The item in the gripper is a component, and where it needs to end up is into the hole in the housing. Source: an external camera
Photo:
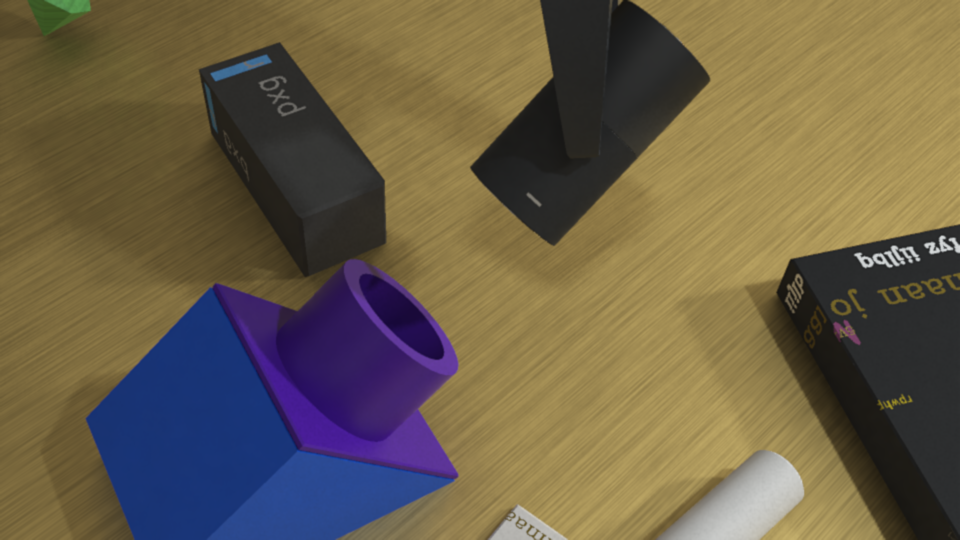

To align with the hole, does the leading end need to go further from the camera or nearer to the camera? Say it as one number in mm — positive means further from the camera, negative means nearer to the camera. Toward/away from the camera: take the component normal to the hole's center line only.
+1
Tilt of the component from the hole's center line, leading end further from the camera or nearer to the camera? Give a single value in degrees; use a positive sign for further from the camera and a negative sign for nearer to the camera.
-5.4
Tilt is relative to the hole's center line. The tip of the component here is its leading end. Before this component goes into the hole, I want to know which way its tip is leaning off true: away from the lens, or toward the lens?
Toward the lens
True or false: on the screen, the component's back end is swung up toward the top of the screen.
True
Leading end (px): (511,207)
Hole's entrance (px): (402,316)
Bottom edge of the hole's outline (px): (443,357)
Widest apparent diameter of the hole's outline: 116 px
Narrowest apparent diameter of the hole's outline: 35 px
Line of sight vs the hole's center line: 72.4°
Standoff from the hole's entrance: 36 mm
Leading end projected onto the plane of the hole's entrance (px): (400,316)
